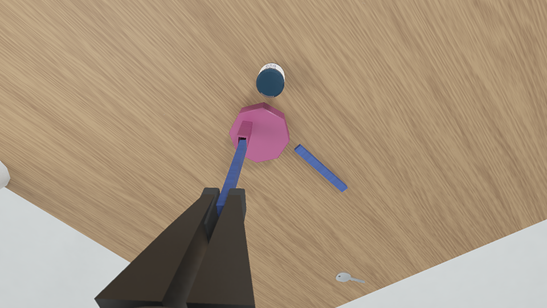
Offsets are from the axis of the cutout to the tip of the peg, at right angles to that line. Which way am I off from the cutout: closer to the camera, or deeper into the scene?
Closer to the camera.
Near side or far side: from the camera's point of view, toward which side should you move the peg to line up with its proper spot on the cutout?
Far side
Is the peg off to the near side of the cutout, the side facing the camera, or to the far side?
near
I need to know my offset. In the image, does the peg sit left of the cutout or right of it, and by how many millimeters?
Right of it, 2 mm
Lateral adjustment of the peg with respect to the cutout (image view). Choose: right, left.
Left
